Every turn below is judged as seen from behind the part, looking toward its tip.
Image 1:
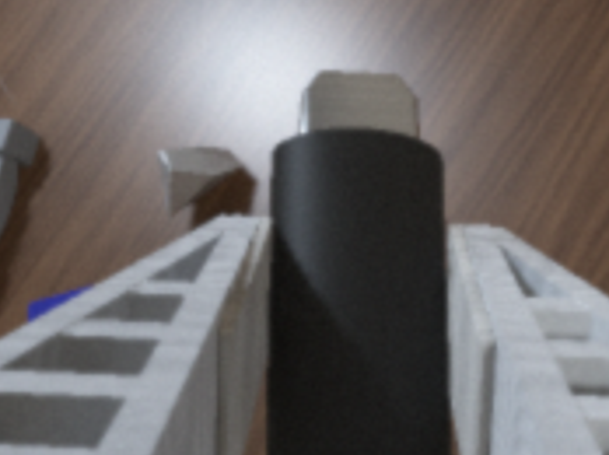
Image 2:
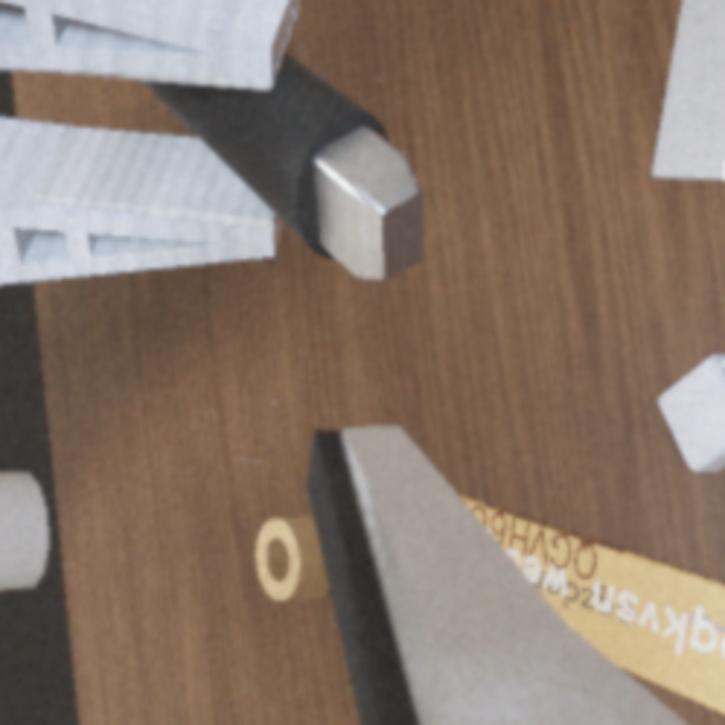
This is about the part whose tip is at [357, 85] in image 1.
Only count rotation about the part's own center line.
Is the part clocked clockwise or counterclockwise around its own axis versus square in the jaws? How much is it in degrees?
5° clockwise

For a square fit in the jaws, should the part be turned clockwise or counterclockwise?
counterclockwise
